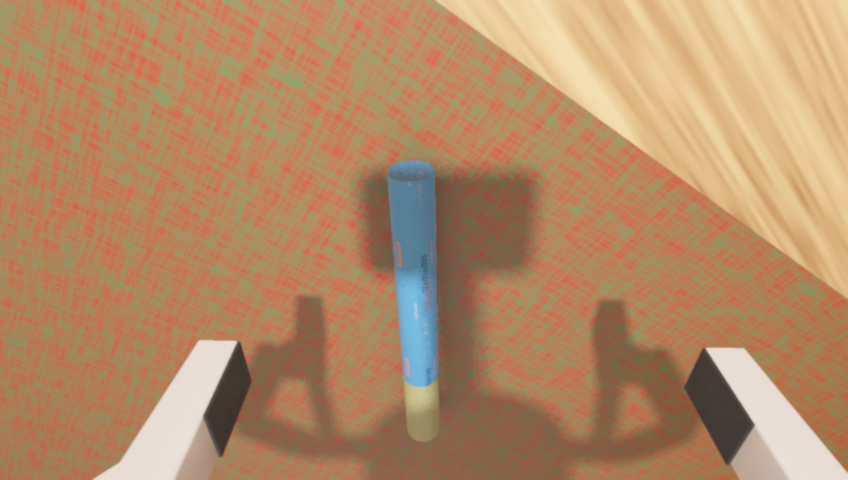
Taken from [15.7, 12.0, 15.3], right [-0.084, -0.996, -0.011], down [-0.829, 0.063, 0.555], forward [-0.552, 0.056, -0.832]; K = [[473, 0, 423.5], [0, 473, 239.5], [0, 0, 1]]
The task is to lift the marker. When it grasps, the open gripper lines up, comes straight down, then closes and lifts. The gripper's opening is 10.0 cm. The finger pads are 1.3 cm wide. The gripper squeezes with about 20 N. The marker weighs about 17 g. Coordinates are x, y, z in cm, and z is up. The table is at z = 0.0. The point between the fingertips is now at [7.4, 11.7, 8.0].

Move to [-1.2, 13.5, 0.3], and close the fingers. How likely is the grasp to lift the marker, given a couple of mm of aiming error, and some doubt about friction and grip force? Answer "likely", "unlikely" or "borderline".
likely

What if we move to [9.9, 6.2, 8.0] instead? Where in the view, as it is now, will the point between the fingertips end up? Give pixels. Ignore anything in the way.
[755, 261]

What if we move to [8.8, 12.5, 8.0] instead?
[429, 320]

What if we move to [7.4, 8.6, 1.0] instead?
[546, 202]

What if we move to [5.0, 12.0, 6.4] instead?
[457, 380]
